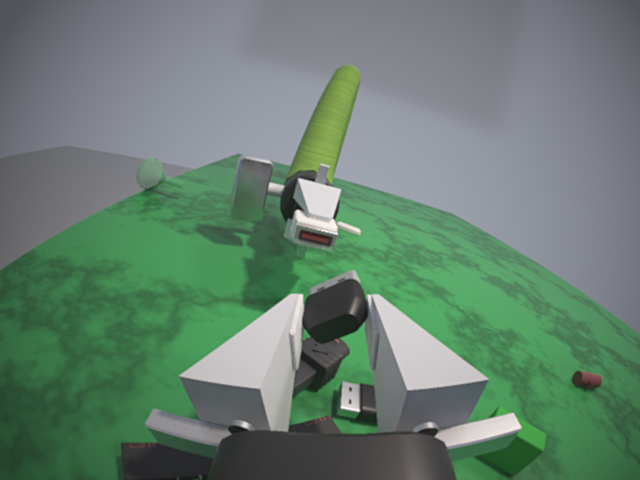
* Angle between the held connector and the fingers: 0 degrees
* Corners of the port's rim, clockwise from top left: [300, 229], [333, 236], [330, 247], [297, 240]
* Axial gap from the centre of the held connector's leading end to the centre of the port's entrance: 61.9 mm
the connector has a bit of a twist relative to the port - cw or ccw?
ccw
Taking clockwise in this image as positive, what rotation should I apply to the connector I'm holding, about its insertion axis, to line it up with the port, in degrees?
+42°
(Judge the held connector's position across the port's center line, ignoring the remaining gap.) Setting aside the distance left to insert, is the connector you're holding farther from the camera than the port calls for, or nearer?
Farther
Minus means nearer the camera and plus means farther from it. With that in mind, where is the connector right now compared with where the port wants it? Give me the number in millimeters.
+1.3 mm
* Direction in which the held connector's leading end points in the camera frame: [0.02, -0.32, 0.95]
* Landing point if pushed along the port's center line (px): [321, 239]
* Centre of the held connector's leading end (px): [334, 285]
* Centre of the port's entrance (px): [315, 238]
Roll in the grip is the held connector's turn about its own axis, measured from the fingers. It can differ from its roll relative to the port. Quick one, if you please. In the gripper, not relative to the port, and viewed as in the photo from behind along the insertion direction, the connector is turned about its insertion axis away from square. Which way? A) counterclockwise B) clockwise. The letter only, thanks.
A
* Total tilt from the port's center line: 8 degrees
